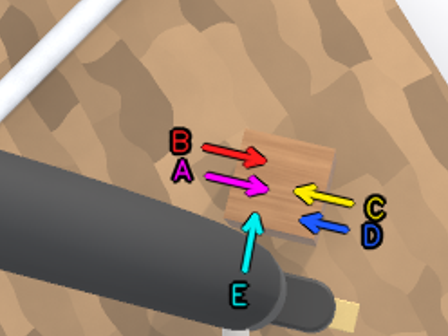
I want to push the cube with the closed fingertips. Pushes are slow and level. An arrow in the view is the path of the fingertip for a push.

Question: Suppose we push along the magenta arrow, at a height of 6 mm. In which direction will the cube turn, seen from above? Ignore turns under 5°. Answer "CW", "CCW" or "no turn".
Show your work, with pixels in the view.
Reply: The push goes from (207, 175) to (264, 189).
In the view, it goes mostly right.
The center of mass is at (281, 189). Projected to the push's height, it's at (283, 193).
The push's line passes through the center of mass.
Pushing right, through the center of mass, slides it with almost no turn.
Answer: no turn
